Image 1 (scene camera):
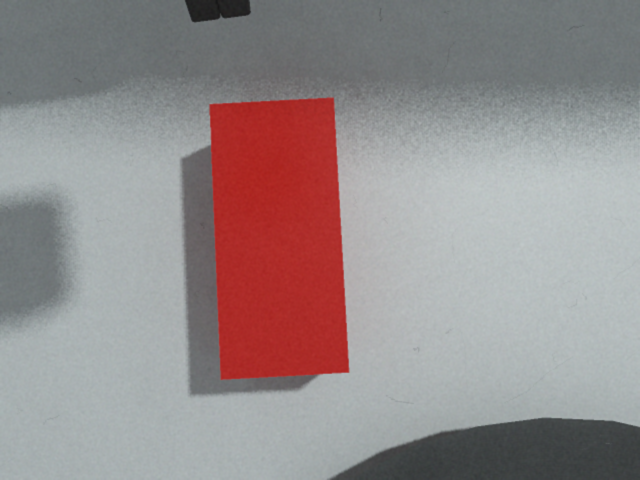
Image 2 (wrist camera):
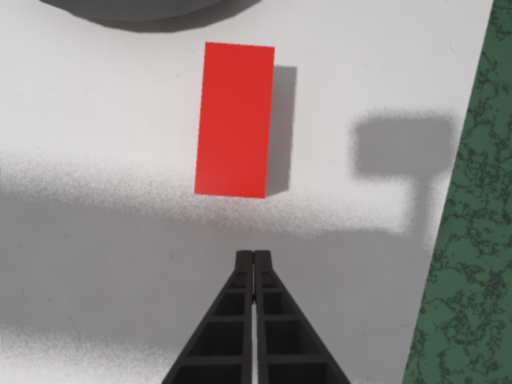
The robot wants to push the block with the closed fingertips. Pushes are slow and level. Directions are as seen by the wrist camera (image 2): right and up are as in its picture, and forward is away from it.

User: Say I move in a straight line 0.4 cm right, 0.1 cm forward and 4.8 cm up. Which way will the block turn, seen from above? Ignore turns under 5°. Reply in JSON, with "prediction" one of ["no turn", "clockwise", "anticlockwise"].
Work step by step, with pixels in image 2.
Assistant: The push goes from [253, 258] to [260, 175].
In image 2, it goes mostly up.
The center of mass is at [237, 129]. Projected to the push's height, it's at [235, 123].
The push's line passes right of the center of mass.
Pushing up, right of the center of mass, turns it counterclockwise.
Answer: {"prediction": "anticlockwise"}

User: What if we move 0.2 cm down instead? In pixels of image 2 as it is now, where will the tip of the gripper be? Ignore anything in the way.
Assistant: [253, 261]

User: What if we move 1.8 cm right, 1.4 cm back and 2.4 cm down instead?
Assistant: [288, 312]

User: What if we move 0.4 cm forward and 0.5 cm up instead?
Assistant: [253, 248]
